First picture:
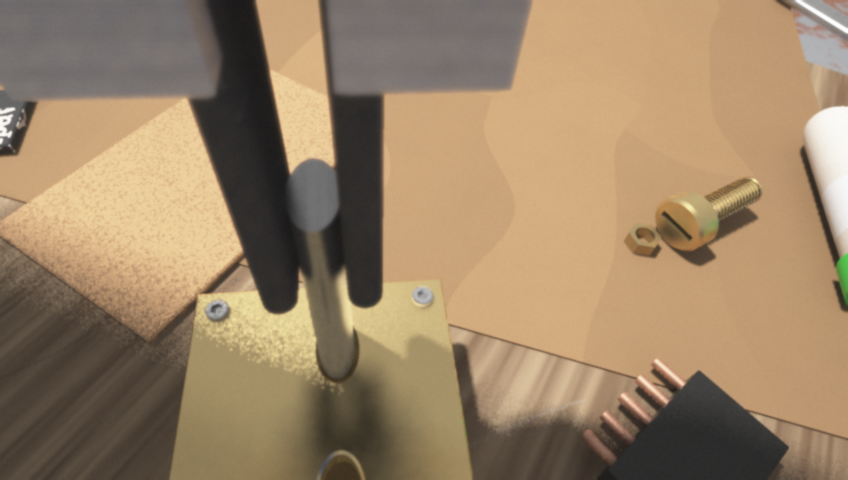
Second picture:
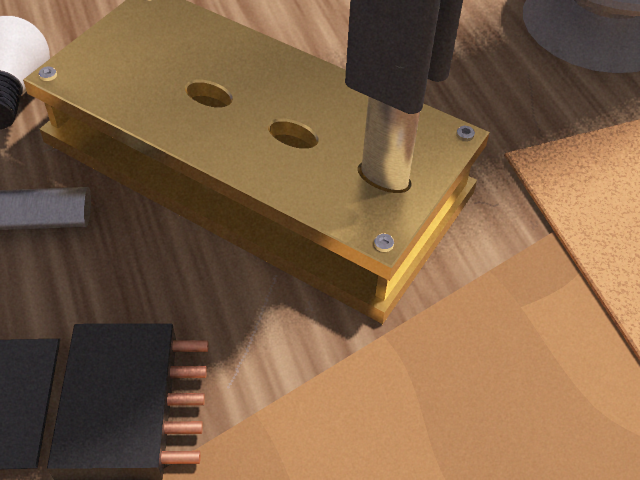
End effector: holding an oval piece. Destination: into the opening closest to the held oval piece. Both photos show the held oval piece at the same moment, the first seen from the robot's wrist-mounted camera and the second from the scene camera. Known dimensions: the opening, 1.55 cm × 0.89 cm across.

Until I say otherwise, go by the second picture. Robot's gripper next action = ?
It's lined up and straight, so slide it straight in.
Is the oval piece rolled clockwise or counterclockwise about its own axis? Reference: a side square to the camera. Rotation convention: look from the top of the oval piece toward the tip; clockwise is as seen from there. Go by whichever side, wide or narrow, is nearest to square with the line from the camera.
Clockwise
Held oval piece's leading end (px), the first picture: [336, 348]
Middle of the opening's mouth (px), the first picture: [337, 348]
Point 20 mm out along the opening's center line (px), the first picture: [330, 305]
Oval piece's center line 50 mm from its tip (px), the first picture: [315, 208]
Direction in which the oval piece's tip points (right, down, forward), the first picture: [-0.07, 0.60, 0.80]
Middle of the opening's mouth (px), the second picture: [384, 176]
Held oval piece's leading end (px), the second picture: [384, 175]
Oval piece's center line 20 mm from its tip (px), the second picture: [391, 125]
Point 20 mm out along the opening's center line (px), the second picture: [390, 125]
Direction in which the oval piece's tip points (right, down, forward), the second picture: [-0.03, 0.61, 0.79]
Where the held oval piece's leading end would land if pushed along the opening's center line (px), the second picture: [384, 176]
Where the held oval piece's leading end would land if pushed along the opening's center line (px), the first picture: [336, 348]
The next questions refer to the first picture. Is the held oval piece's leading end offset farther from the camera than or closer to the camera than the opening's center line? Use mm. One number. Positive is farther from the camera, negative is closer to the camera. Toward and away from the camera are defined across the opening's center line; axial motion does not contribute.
0.1
